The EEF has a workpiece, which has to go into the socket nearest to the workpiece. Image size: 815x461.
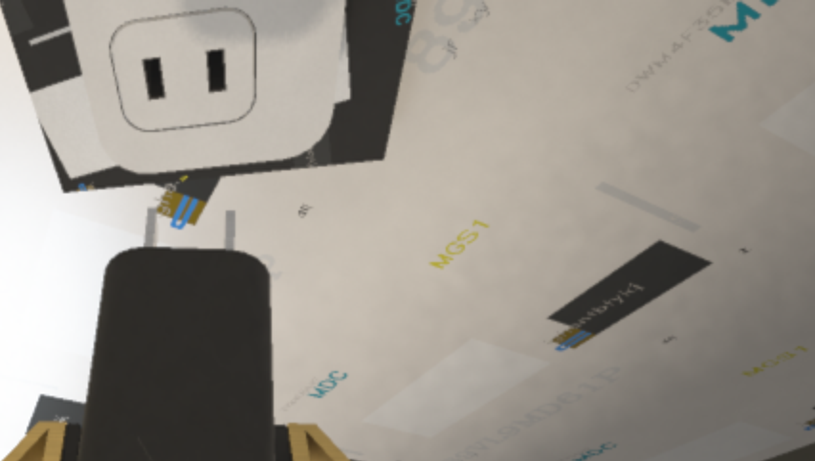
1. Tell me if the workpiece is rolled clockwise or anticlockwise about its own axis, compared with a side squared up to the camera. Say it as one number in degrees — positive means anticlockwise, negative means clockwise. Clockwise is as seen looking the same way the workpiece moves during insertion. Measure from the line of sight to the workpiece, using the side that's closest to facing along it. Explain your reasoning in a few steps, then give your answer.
Across its tip, its midline runs from [148, 221] to [233, 224]
Square to the camera, that would run from [148, 220] to [233, 224]
So it's rolled about 1° anticlockwise
So: 1
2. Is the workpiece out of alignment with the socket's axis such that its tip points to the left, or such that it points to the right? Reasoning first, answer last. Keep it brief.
Tip at [190, 222]
30 mm back along its center line: [182, 368]
If it were straight, that would be at [191, 371]
The difference has a component of 9.2 px to the left
At about 6.91 px/mm, that's 9.2 / 6.91 = 1.3 mm
Its back end leans asin(1.3 / 30) = 2° that way, so its tip points to the right
So: right
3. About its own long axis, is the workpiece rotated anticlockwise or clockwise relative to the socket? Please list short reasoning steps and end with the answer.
Across its tip, its midline runs from [148, 221] to [233, 224]
Matched to the socket, that would run from [149, 225] to [233, 220]
So it's rolled about 7° clockwise
So: clockwise
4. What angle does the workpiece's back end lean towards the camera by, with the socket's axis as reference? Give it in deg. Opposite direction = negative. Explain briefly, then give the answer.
If it were straight, the workpiece would be seen about 42° from end-on
It's seen about 41° from end-on
Its back end leans 42 - 41 = 1° nearer to the camera, so its tip points further from the camera
So: 1
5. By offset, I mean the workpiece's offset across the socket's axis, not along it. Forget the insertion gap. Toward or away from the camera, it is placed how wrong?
Too much toward the camera
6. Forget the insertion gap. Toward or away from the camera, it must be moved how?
Away from the camera
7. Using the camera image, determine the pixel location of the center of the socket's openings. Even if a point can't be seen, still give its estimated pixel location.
[185, 75]
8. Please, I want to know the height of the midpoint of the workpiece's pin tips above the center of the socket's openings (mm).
44.1
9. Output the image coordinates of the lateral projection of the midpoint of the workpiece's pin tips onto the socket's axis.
[185, 233]
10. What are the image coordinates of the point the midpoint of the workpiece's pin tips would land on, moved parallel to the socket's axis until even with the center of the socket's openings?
[190, 64]
